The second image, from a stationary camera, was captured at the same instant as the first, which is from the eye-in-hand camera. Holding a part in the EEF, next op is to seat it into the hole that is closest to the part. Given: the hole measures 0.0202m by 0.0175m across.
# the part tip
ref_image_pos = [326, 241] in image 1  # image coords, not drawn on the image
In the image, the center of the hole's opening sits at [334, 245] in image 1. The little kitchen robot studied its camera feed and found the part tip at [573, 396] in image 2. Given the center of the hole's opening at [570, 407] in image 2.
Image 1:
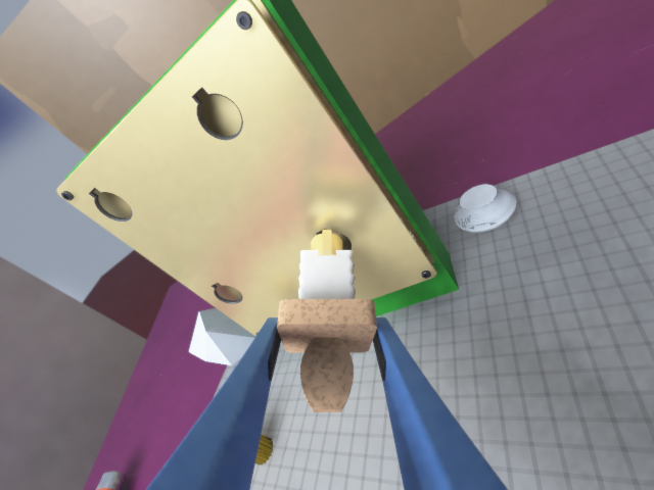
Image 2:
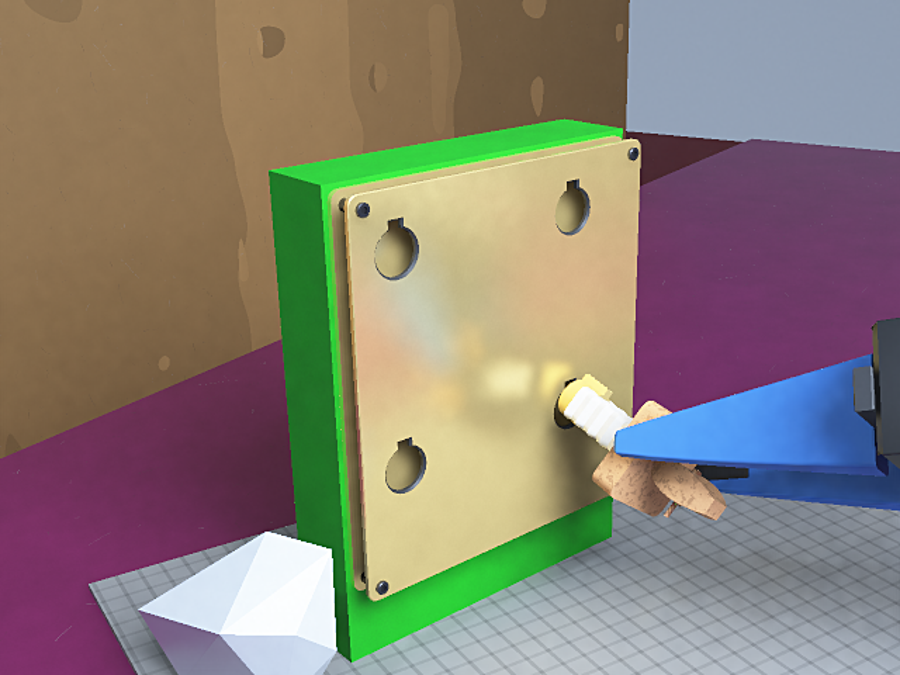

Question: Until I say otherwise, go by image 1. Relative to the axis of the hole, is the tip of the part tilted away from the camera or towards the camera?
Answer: Towards
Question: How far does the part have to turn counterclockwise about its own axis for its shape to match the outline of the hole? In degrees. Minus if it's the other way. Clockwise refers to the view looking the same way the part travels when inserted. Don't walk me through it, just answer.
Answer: 36
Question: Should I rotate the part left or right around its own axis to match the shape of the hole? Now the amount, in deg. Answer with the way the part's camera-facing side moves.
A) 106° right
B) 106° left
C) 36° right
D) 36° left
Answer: D
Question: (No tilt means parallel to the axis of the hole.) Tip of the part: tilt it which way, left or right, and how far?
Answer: 6° to the right
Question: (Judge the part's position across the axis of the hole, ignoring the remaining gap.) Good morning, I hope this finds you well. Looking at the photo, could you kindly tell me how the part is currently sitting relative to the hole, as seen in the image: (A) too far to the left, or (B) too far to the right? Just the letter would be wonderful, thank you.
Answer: A
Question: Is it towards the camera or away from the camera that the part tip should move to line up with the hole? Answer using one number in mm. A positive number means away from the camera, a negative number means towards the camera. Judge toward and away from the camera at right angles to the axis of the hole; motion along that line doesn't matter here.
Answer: 3.9
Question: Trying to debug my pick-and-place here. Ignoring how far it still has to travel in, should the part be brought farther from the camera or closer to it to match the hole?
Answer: Farther
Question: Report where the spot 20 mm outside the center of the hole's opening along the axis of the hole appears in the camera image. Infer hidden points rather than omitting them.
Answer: [331, 272]
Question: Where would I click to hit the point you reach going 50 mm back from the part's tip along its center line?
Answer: [326, 334]
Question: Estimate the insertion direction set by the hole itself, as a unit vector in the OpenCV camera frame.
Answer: [0.09, -0.67, 0.74]
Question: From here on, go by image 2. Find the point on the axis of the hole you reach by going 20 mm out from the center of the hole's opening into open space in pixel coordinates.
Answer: [605, 421]
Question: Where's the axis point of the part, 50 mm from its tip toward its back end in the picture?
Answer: [657, 463]
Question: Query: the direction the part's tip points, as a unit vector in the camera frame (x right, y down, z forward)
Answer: [-0.57, -0.48, 0.67]
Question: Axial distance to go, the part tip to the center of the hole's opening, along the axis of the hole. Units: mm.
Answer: 2.1 mm
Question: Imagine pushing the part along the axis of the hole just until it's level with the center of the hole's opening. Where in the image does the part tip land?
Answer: [569, 395]
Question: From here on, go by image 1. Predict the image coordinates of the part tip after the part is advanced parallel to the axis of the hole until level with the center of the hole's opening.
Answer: [327, 239]
